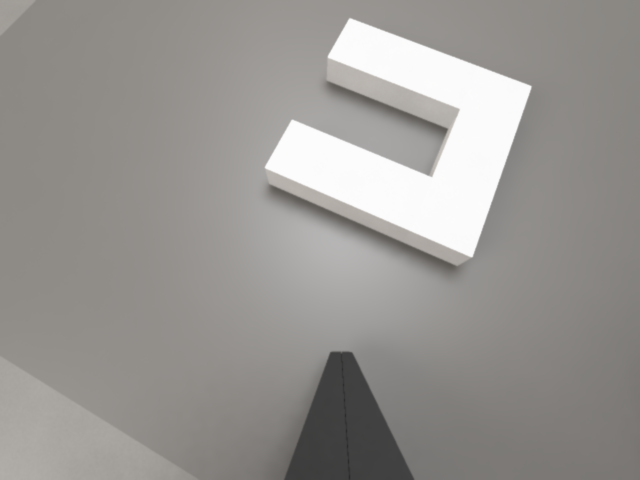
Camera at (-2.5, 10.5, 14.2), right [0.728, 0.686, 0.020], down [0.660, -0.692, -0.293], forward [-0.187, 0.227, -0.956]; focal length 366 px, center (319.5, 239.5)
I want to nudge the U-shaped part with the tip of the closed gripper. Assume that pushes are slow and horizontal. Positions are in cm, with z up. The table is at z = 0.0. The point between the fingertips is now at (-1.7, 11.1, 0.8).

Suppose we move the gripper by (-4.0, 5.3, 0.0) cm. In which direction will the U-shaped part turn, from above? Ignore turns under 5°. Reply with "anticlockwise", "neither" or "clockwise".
clockwise

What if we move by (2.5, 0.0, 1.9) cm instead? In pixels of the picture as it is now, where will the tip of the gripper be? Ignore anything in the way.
(408, 418)
